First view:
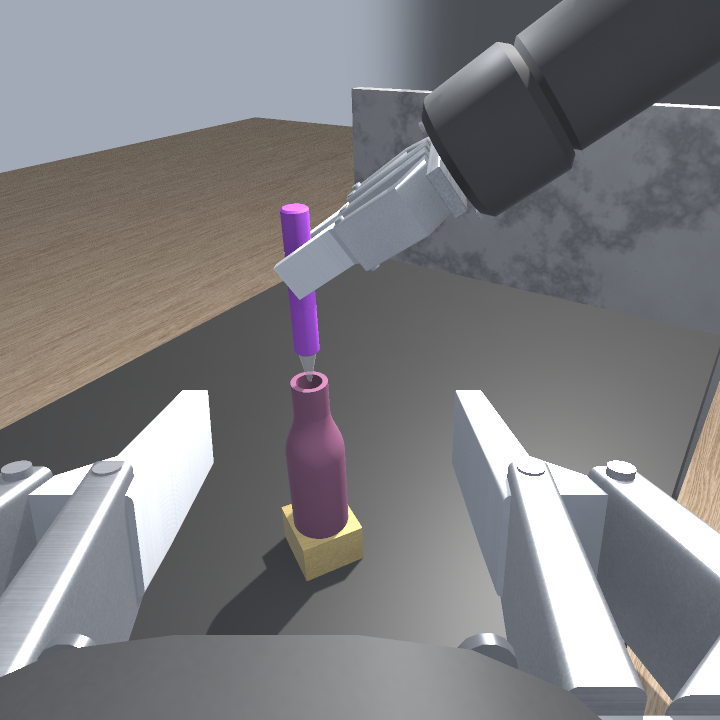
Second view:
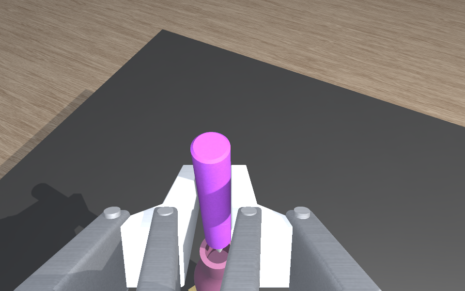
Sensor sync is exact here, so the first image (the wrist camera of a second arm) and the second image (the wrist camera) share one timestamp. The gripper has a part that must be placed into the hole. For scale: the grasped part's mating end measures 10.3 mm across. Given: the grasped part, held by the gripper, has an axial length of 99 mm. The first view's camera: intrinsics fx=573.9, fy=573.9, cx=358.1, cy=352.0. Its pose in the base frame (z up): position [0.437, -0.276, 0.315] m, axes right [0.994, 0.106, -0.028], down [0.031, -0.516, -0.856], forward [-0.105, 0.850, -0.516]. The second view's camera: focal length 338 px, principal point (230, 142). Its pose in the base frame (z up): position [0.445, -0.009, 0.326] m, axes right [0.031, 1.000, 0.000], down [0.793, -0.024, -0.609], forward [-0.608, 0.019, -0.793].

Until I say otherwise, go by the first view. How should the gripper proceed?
It's lined up and straight, so guide it straight in.
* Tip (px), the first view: (309, 380)
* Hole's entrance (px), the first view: (309, 381)
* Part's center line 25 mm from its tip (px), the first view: (306, 342)
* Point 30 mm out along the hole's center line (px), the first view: (305, 334)
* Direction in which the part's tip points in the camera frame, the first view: [0.03, 0.85, 0.52]
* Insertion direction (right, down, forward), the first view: [0.03, 0.86, 0.52]
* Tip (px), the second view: (219, 250)
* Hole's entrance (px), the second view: (218, 250)
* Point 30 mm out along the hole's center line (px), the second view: (216, 228)
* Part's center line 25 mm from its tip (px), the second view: (217, 233)
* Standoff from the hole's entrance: 0.2 mm
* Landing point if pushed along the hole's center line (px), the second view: (219, 250)
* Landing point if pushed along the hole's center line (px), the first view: (309, 380)
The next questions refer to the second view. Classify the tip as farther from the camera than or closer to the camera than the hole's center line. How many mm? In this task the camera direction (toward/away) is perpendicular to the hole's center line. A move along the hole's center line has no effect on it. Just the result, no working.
0.3 mm closer
